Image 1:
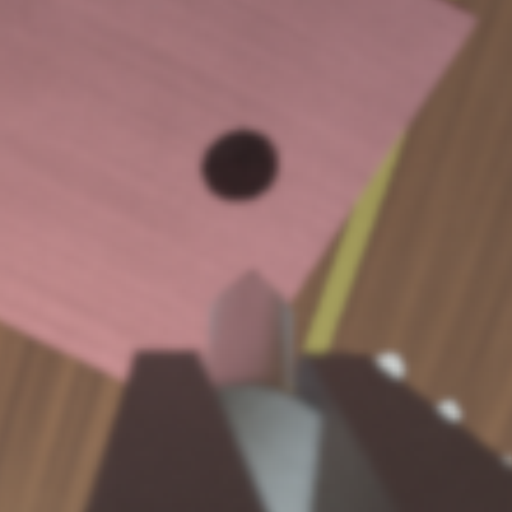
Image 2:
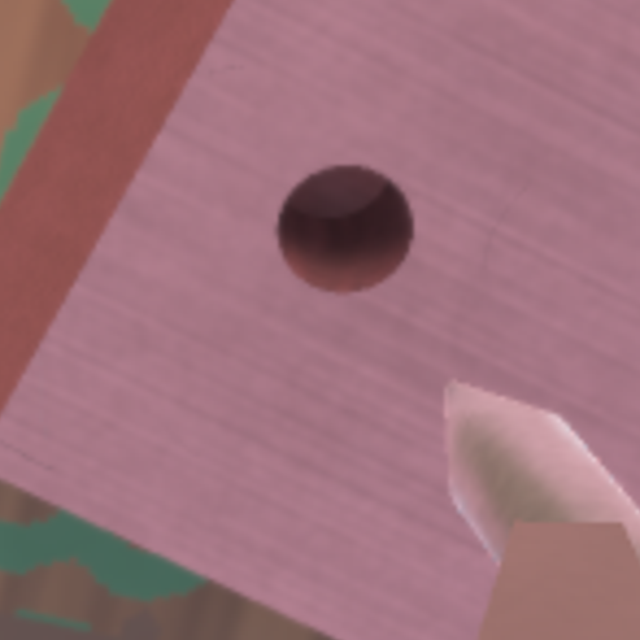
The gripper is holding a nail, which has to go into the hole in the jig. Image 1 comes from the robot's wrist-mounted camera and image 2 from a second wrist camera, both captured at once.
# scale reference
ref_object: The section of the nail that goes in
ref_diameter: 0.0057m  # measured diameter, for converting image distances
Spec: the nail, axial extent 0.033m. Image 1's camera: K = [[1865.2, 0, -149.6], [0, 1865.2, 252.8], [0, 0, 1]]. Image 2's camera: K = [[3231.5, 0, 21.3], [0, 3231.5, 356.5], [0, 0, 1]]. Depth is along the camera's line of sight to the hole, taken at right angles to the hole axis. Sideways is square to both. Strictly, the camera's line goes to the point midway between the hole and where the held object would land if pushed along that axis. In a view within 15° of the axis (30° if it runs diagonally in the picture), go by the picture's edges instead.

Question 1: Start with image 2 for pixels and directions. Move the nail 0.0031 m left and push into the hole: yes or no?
No. Swing the nail's back end 11° left and 3° closer to the camera, pivoting on its tip. Then make that move, and guide it straight in.
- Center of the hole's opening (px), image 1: (240, 166)
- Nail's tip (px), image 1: (252, 273)
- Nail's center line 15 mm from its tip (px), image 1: (248, 355)
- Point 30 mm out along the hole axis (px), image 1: (313, 304)
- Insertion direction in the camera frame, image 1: [0.02, -0.37, 0.93]
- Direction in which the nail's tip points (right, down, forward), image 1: [0.21, -0.36, 0.91]
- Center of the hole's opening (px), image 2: (345, 229)
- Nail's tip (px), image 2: (453, 390)
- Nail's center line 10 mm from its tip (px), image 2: (526, 484)
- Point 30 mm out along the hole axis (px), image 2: (399, 475)
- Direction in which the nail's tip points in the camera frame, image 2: [-0.18, -0.38, 0.91]
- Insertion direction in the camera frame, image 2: [0.02, -0.38, 0.93]
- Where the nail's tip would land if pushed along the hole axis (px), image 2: (405, 216)
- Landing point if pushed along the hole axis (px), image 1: (205, 174)
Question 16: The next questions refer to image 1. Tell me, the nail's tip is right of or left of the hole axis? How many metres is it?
0.0030 m left
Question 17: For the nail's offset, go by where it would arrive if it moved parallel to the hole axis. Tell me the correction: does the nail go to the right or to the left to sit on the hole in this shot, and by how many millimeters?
To the right, 3.0 millimeters
